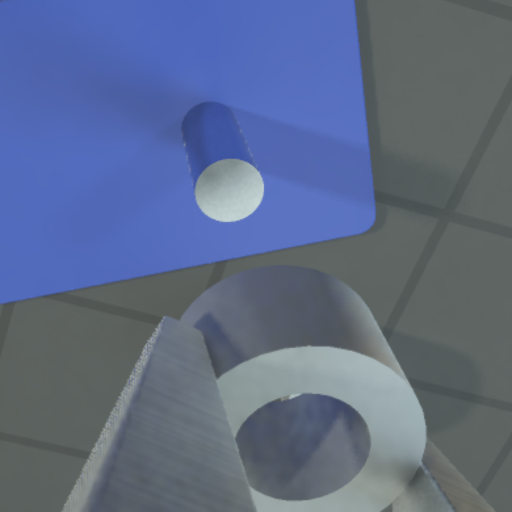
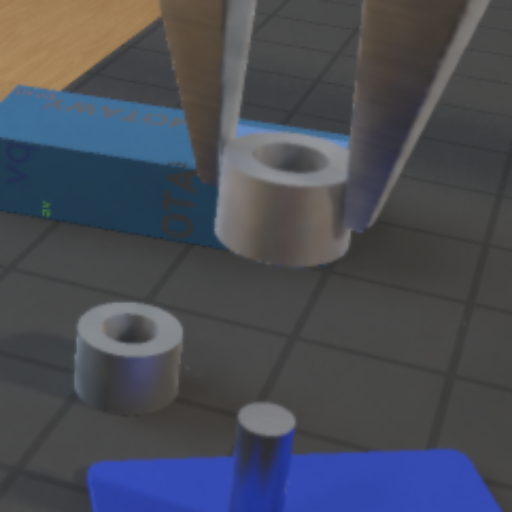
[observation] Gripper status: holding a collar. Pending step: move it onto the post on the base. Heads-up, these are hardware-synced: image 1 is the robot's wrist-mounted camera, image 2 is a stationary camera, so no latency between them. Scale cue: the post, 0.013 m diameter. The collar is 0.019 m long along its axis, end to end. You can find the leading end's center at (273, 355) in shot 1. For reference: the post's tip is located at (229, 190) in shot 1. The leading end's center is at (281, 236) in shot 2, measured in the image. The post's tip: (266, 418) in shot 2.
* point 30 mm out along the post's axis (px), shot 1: (254, 269)
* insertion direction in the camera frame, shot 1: [0.00, -0.41, 0.91]
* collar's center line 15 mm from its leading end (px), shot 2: (289, 174)
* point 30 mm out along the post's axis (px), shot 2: (280, 303)
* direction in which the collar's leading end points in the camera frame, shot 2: [-0.08, 0.94, 0.34]
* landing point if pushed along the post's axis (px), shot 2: (261, 402)
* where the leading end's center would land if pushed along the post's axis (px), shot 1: (232, 222)

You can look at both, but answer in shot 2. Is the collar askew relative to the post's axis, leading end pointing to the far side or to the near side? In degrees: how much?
0 degrees

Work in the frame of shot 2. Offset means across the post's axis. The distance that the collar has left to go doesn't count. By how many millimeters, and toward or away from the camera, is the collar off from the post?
6.6 mm away from the camera.

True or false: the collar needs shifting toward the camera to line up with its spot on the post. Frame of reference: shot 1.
True
